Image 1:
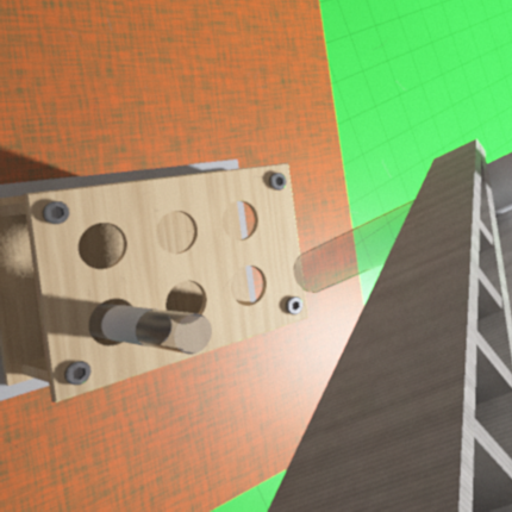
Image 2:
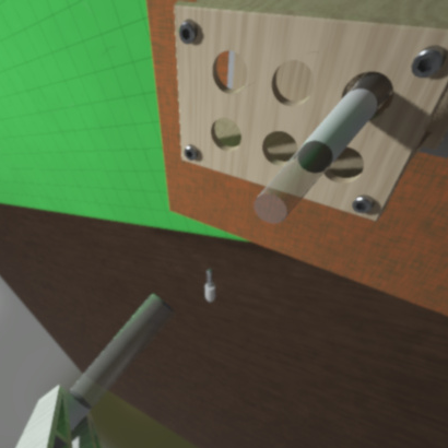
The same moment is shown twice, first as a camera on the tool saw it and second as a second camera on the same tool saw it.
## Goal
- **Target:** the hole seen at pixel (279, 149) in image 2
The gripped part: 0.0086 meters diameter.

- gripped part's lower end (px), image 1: [308, 273]
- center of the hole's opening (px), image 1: [177, 232]
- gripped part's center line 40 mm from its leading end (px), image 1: [460, 204]
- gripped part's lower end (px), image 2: [164, 303]
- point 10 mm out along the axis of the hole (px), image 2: [260, 170]
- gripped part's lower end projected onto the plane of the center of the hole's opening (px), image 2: [313, 131]
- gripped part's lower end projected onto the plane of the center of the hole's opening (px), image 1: [148, 268]
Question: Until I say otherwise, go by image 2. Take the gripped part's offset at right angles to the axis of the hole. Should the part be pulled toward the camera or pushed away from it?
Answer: pushed
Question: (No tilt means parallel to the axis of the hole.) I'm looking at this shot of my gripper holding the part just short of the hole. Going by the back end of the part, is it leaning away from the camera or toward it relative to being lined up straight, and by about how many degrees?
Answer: Away from the camera, 19°
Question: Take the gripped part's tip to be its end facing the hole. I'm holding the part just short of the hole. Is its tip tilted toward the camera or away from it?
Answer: Toward the camera.
